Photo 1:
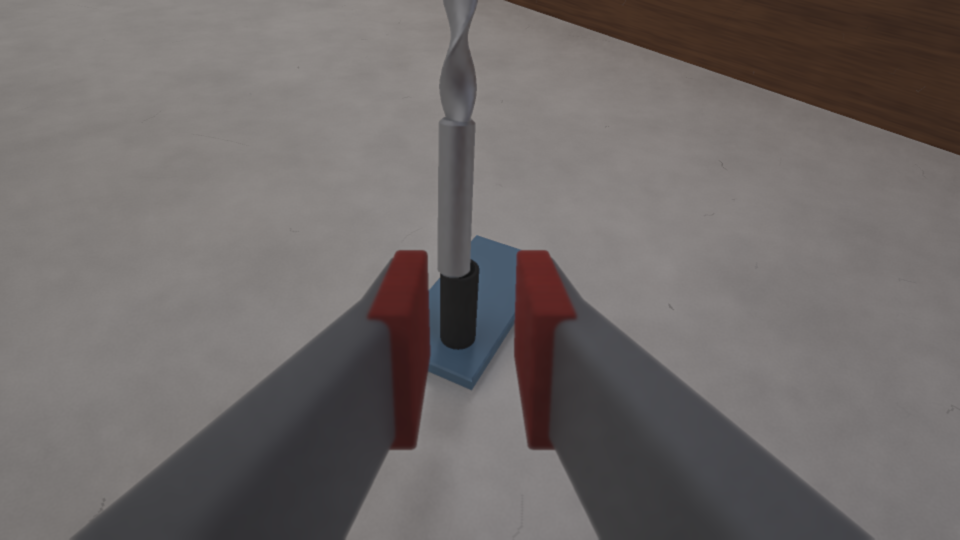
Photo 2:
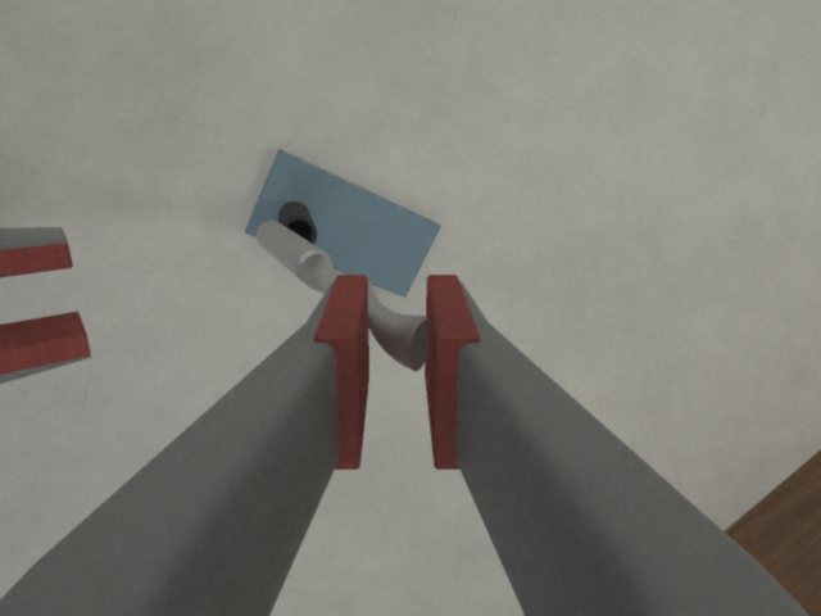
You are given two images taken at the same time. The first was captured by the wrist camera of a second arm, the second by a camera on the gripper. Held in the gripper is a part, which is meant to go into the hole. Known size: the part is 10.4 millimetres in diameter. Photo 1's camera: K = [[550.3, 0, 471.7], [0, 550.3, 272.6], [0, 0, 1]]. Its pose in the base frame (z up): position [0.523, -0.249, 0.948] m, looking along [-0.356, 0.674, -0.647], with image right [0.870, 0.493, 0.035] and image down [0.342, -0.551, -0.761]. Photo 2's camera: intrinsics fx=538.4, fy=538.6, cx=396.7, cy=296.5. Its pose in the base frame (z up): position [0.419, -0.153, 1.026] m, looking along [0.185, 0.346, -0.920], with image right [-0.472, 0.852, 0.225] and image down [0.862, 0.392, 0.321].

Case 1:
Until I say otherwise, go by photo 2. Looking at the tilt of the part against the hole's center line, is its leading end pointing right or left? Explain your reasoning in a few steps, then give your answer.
Leading end at [270, 234]
50 mm back along its center line: [319, 270]
If it were straight, that would be at [271, 275]
The difference has a component of 47.5 px right
At about 3.78 px/mm, that's 47.5 / 3.78 = 12.6 mm
Its back end leans asin(12.6 / 50) = 15° that way, so its leading end points left
=> left
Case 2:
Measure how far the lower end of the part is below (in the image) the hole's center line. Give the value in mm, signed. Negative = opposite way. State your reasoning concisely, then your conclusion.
Leading end at [270, 234], hole at [298, 234]
Gap along the axis ≈ 6.8 mm
Pushed straight in, it lands at [270, 230]
Its miss has a component of 4.9 px up in the image
Scale that way ≈ 2.71 px/mm
Offset = 4.9 / 2.71 = 1.8 mm
=> -1.8
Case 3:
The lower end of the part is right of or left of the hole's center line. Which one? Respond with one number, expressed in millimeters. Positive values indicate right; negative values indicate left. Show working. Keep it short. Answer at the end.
Leading end at [270, 234], hole at [298, 234]
Gap along the axis ≈ 6.8 mm
Pushed straight in, it lands at [270, 230]
Its miss has a component of 28.5 px left
Scale that way ≈ 2.8 px/mm
Offset = 28.5 / 2.8 = 10.2 mm
=> -10.2
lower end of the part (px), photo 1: [453, 271]
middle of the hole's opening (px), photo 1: [459, 268]
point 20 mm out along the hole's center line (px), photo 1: [460, 219]
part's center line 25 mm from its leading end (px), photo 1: [455, 196]
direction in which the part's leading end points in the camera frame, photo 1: [-0.04, 0.90, 0.44]
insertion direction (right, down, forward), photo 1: [-0.03, 0.76, 0.65]
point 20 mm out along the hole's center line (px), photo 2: [302, 247]
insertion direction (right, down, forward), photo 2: [-0.23, -0.32, 0.92]
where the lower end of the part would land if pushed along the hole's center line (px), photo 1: [453, 287]
